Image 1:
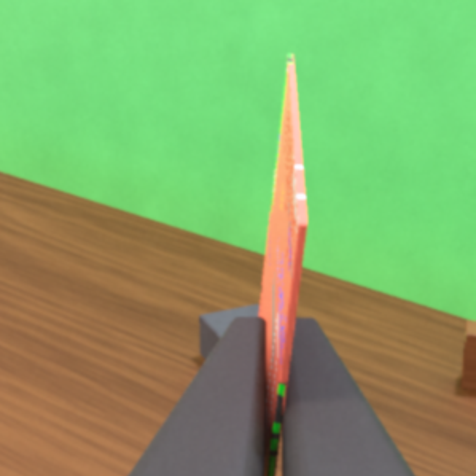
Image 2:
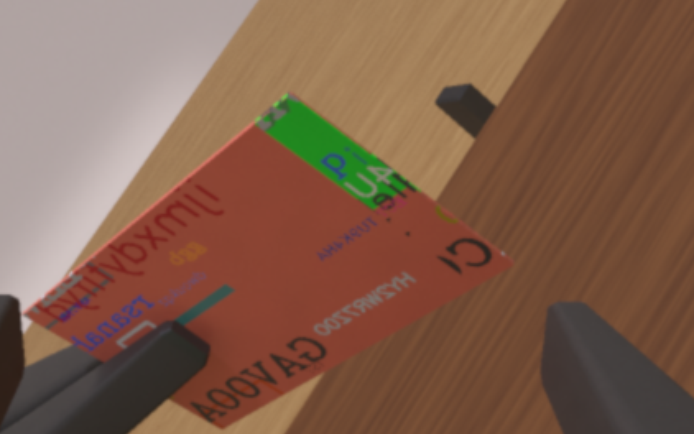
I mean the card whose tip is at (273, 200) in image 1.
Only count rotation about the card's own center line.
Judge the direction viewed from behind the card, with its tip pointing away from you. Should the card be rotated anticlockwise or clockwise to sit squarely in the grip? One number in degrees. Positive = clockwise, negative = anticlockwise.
-5

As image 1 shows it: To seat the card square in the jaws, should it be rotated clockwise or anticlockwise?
Anticlockwise

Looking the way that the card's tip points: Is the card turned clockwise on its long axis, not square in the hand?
Yes
